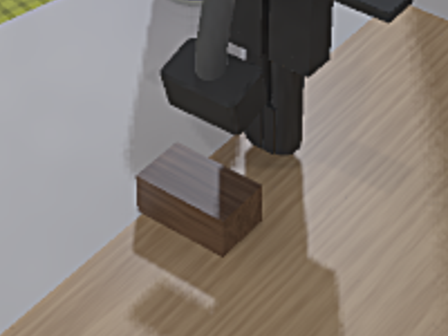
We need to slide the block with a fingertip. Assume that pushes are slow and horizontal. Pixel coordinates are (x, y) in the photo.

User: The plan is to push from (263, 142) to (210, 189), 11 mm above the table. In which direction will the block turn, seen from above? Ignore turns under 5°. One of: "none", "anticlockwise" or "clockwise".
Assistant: none
